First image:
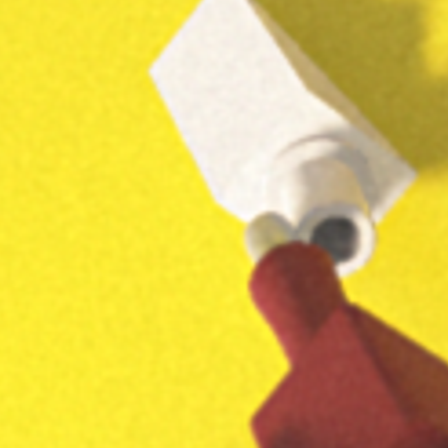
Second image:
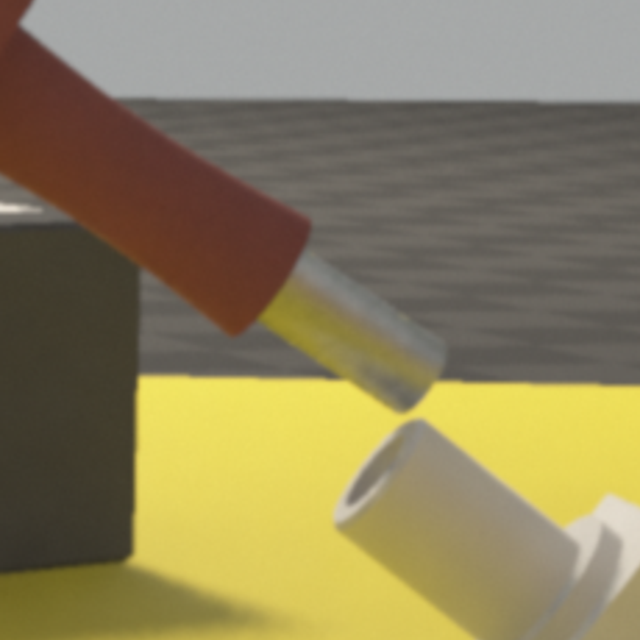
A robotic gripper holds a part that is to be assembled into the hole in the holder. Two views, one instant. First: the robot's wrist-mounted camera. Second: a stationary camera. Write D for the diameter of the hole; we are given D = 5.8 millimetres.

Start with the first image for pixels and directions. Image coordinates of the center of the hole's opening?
x=336, y=240

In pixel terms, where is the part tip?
x=268, y=234

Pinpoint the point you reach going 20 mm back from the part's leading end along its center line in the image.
x=311, y=317

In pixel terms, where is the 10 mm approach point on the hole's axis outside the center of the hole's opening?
x=349, y=281

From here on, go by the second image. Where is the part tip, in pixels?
x=423, y=380

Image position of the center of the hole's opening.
x=374, y=470

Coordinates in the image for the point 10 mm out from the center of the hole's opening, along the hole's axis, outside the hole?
x=252, y=374

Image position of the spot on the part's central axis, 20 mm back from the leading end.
x=169, y=210

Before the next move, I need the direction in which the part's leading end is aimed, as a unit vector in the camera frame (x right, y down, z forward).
[0.81, 0.54, 0.25]

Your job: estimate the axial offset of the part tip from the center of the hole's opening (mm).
0

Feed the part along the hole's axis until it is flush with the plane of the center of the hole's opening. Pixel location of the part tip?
x=427, y=383

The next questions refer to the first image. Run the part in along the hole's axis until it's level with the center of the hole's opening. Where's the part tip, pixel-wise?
x=268, y=232

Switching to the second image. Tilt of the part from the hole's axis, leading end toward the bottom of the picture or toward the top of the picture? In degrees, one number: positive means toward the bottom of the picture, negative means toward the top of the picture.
-5

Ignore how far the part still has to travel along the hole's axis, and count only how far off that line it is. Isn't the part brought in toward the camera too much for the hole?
No

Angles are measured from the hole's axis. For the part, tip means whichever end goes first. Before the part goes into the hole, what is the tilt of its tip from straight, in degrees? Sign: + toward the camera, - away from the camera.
-4°

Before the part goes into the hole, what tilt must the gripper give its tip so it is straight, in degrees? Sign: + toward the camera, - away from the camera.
+4°

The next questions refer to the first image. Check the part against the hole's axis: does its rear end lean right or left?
Right

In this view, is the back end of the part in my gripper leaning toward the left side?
No

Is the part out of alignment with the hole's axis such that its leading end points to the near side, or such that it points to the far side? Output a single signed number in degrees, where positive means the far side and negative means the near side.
-1

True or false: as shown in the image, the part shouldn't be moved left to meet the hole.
True

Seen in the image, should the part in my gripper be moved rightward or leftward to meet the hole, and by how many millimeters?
Rightward, 7 mm
